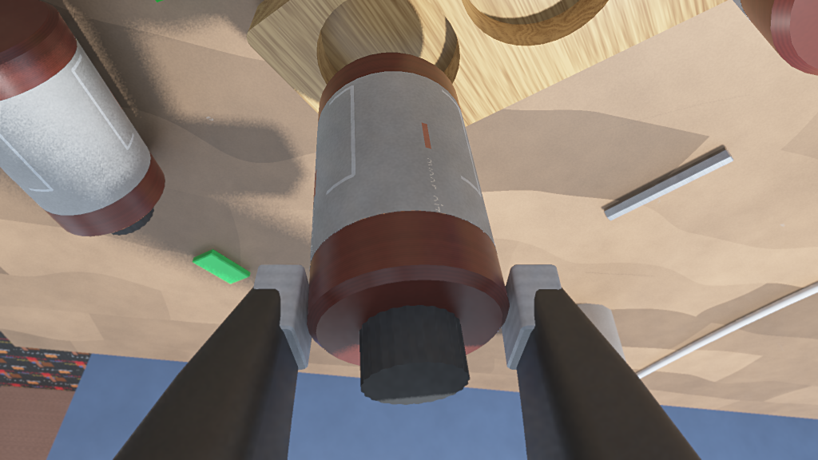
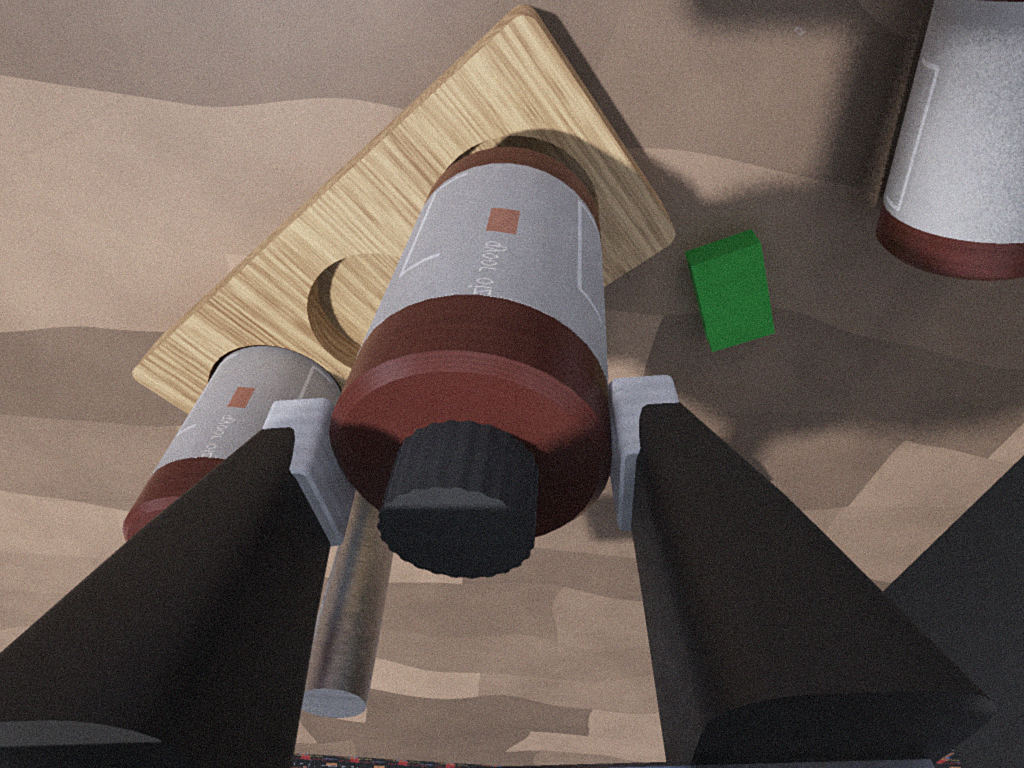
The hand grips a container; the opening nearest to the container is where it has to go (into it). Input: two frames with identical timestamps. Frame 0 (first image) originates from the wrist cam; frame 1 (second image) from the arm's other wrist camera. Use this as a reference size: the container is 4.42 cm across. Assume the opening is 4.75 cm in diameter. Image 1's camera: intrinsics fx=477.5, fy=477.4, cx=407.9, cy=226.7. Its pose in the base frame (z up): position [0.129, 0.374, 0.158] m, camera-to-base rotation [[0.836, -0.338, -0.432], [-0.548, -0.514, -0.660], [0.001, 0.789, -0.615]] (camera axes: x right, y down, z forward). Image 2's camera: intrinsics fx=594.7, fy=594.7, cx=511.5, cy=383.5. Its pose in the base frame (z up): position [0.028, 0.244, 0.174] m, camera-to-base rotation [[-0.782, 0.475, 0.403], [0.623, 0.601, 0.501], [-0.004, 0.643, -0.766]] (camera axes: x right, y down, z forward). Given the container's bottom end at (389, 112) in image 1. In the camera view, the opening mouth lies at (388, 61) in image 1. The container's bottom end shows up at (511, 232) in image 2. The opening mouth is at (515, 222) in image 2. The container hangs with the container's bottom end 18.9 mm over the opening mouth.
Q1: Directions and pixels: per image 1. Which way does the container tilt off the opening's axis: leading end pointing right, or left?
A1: Left
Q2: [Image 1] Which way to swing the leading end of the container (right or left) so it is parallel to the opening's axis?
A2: Right
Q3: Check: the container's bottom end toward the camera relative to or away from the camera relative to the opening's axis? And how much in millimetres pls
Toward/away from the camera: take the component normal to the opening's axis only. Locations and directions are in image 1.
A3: Away, 6 mm
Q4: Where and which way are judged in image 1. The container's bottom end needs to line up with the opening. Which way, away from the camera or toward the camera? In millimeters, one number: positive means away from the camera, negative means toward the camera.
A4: -6
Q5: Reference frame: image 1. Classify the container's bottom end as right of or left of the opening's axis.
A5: Right
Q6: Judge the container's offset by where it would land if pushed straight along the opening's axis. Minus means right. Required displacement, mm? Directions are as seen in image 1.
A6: 1 mm
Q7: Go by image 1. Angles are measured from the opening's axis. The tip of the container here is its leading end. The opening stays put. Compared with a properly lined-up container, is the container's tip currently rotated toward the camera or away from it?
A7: The tip is rotated 2° away from the camera.
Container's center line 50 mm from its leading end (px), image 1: (400, 234)
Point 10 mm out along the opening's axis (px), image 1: (387, 79)
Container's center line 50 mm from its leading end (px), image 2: (487, 359)
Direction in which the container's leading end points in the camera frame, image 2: [0.09, -0.67, 0.74]
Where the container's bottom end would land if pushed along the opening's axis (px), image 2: (511, 202)
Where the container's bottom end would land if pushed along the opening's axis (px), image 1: (390, 77)
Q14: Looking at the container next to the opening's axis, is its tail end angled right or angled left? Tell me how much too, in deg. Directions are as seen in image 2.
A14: Left, 5°
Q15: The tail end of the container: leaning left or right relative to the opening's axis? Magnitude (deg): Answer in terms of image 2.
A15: Left, 5°
